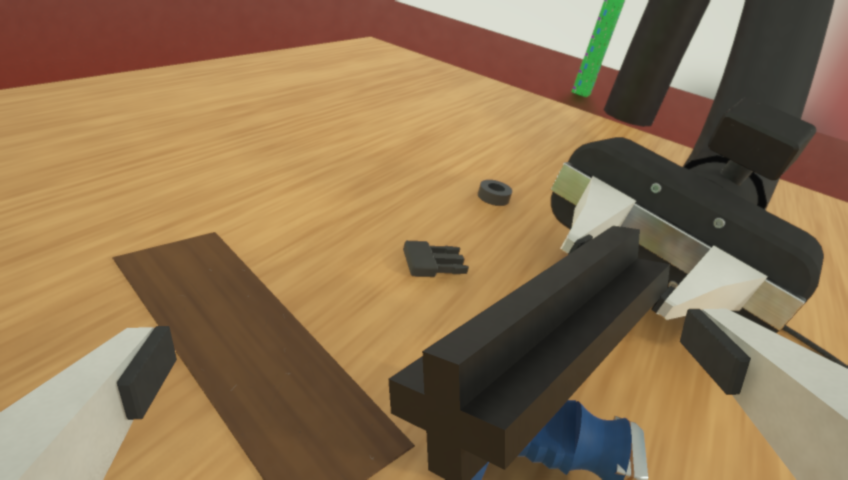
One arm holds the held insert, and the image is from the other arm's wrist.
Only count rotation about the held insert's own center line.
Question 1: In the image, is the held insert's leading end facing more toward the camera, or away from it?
Toward
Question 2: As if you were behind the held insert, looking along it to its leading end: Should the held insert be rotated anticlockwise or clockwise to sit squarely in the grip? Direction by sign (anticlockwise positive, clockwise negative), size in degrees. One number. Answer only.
25
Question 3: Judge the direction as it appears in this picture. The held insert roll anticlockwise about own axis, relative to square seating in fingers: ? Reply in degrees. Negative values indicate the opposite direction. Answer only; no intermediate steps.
25
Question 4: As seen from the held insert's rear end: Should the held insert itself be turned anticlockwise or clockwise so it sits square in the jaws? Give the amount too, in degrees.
25° anticlockwise
